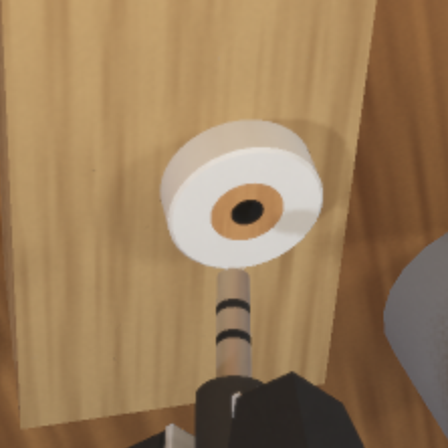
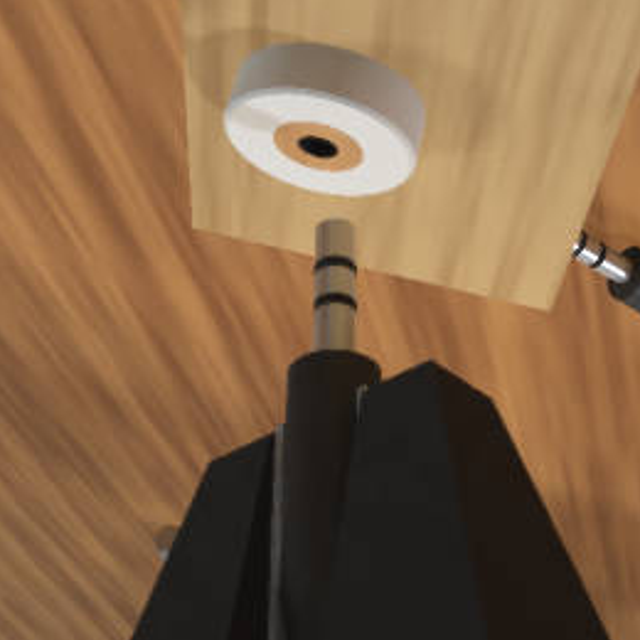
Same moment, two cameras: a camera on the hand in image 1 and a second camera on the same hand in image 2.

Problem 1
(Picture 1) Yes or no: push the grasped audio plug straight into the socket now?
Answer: No. Tilt the grasped audio plug's rear end 14 degrees right and 6 degrees to the near side, pivoting on its tip. Move the grasped audio plug 3.5 mm right. Then push it straight in.
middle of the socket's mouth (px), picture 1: (247, 212)
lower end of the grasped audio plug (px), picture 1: (233, 273)
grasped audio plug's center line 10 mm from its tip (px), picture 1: (233, 359)
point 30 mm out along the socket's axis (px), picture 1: (324, 439)
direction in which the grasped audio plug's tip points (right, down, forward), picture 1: [0.00, -0.64, 0.77]
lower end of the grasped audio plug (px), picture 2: (335, 225)
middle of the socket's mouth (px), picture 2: (318, 146)
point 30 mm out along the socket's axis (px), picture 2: (228, 484)
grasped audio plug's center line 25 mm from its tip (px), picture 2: (333, 512)
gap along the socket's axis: 7.6 mm
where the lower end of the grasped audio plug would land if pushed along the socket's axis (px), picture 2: (354, 148)
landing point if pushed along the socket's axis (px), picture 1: (217, 223)
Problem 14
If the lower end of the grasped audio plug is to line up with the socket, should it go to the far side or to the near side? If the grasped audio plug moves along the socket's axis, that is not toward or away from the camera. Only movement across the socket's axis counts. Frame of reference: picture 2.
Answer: far side
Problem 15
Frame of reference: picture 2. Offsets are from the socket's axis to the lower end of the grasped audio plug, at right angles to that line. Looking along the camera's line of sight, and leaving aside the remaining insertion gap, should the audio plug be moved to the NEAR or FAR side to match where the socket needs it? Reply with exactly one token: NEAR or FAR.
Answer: FAR
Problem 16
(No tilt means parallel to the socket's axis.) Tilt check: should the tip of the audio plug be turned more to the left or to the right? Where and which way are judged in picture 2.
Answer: right
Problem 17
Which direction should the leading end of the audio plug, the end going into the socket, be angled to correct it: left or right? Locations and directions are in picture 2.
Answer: right
